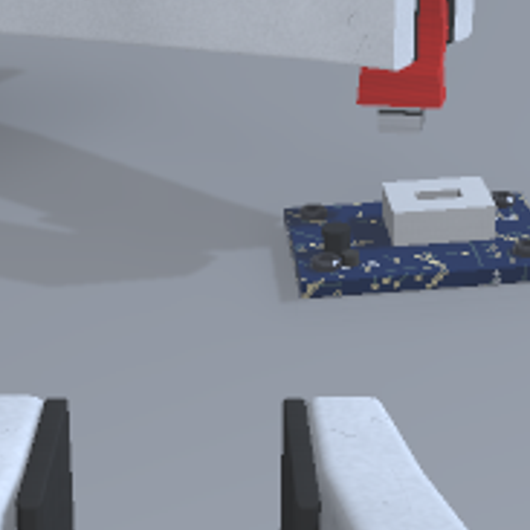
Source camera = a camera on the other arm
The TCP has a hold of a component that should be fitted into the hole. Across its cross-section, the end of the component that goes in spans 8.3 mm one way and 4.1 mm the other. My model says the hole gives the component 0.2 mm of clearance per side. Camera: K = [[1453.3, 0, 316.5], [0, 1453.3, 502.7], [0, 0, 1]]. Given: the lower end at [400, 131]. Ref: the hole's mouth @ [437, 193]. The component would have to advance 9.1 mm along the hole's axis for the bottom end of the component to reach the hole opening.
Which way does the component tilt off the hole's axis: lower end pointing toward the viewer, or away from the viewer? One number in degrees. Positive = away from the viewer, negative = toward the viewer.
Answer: -3

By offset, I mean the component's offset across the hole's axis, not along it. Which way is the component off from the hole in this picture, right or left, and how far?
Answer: Left, 7 mm

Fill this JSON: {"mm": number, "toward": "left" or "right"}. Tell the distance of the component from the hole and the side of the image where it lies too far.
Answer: {"mm": 7, "toward": "left"}

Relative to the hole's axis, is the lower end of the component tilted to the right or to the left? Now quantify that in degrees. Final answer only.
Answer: 1° left

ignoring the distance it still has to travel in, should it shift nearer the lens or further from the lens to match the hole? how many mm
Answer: nearer the lens, 10 mm

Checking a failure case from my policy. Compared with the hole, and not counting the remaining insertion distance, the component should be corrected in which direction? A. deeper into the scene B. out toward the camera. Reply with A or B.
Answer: B

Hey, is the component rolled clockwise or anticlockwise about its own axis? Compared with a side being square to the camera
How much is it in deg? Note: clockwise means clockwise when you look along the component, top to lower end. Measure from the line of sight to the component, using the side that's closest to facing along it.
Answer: Can't tell exactly from this view: somewhere between 35° clockwise and 2° clockwise. I'd look again from closer, or from another side.

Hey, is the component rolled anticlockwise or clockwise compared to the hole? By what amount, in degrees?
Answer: Hard to tell from this view: somewhere between 28° clockwise and 4° anticlockwise. A closer look or another angle would help.

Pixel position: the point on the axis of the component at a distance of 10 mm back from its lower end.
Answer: [401, 79]

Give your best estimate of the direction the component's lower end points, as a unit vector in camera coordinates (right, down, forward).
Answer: [0.01, 0.86, 0.51]

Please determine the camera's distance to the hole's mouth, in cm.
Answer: 28.8 cm

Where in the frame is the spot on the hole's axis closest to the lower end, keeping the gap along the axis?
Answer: [438, 148]

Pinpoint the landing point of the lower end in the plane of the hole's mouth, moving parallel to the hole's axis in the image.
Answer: [400, 175]
